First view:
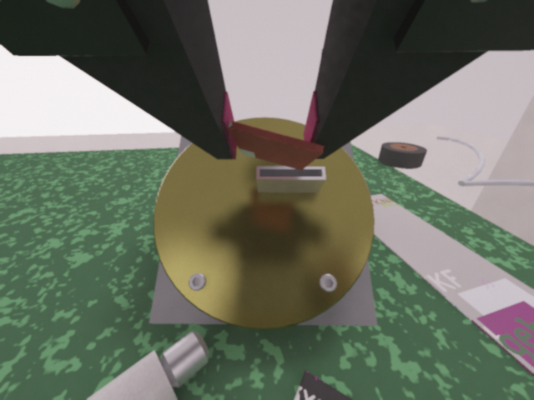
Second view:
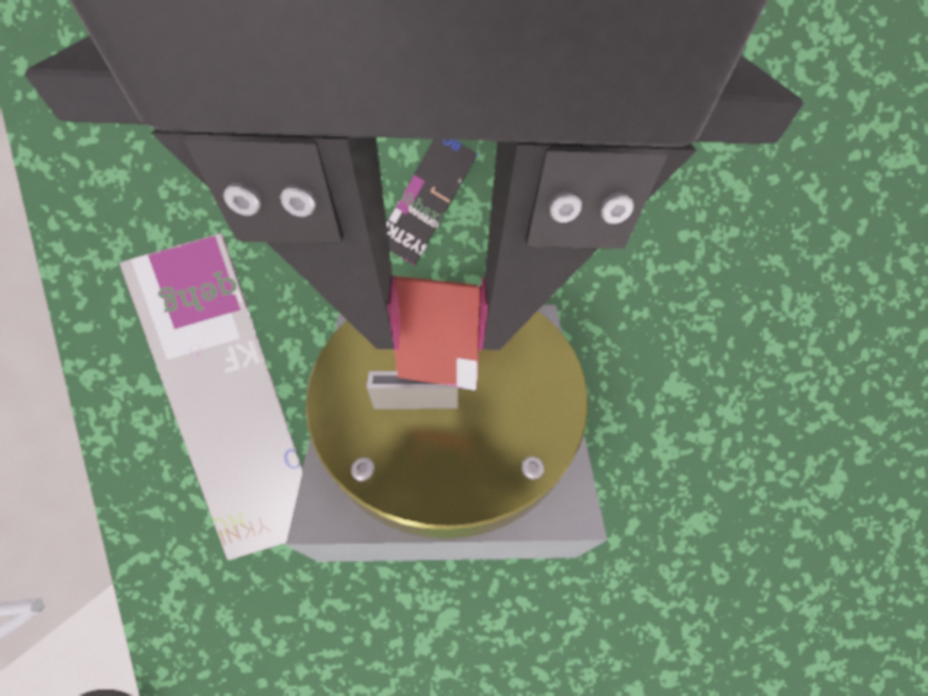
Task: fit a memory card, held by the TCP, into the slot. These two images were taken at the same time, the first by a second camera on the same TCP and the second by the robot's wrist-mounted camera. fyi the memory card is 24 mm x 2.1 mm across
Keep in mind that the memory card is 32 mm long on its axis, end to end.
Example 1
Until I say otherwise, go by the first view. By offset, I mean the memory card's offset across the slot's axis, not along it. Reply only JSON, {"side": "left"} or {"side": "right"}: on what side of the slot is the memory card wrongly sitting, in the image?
{"side": "left"}

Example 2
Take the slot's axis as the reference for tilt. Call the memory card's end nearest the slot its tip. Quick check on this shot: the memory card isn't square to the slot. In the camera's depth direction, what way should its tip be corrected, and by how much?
Toward the camera, 20°

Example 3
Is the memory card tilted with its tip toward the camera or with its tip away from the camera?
It's tilted 20° with its tip away from the camera.

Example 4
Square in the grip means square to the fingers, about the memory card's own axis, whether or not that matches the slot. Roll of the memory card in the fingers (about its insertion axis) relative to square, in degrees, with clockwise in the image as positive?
15°

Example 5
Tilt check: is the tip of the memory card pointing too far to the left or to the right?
left

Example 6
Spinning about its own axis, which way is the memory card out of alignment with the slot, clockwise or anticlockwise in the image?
It's out clockwise.

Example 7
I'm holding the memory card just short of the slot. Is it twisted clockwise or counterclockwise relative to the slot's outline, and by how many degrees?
Clockwise, 15 degrees.

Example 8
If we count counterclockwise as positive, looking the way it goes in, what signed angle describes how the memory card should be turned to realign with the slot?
15°

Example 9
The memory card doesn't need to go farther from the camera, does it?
No, it doesn't.

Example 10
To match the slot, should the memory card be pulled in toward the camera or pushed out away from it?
Pulled in

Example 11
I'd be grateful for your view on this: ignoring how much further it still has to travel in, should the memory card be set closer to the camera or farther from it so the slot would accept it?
closer
